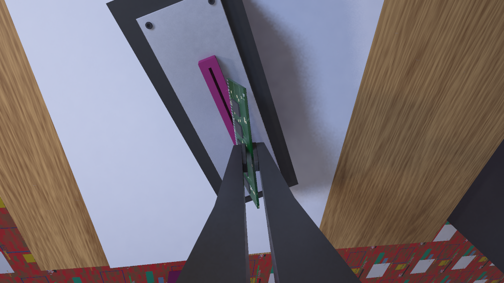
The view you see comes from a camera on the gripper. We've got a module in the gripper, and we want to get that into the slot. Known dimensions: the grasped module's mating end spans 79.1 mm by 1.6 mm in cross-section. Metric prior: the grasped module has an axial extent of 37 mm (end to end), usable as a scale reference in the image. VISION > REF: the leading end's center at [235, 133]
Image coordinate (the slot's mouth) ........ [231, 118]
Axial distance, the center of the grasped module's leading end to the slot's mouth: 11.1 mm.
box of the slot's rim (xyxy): [209, 69, 249, 158]
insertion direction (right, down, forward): [-0.15, -0.50, 0.85]
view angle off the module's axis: 26°
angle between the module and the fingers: 17°
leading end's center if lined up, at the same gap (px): [232, 125]
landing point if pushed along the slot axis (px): [234, 126]

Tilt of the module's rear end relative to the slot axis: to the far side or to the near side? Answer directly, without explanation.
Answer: near side

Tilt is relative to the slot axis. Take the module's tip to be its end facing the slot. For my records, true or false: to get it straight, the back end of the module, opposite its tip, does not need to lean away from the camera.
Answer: False

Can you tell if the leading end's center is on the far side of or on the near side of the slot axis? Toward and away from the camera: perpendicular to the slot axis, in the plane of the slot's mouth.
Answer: far side

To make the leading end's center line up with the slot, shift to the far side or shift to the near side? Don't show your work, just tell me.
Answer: near side

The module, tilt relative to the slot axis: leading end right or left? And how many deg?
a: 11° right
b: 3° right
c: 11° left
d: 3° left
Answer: c

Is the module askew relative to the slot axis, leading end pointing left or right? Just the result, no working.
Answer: left

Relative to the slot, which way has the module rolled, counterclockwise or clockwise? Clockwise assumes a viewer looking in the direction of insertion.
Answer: clockwise

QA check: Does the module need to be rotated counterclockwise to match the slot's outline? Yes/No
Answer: Yes
